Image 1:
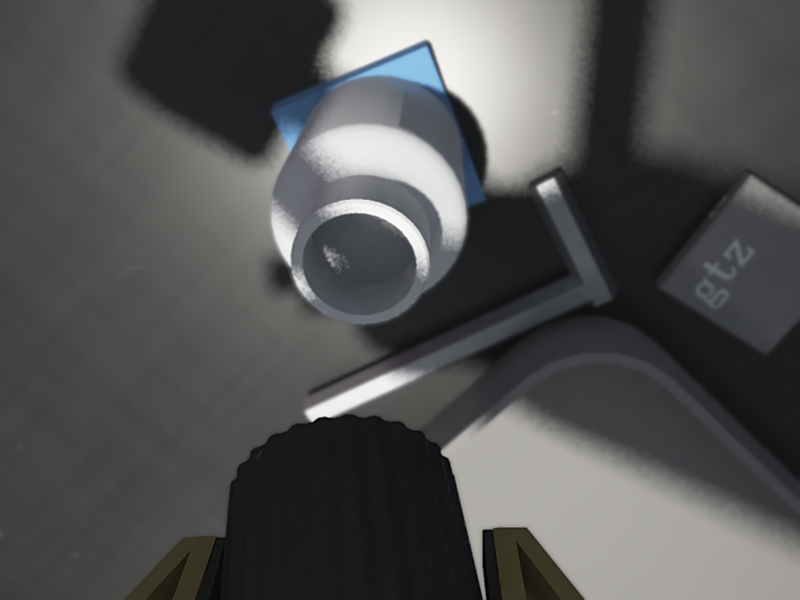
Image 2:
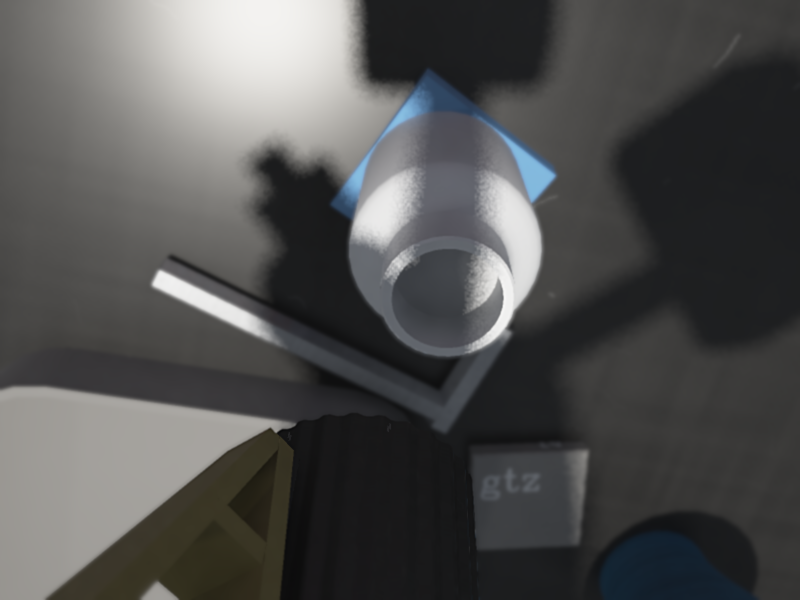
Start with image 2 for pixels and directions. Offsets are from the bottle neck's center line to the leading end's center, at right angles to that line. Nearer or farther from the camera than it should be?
farther
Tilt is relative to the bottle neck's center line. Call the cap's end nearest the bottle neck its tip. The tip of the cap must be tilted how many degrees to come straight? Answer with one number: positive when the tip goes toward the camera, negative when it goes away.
-11°
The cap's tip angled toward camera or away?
toward
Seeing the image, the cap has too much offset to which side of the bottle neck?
The left
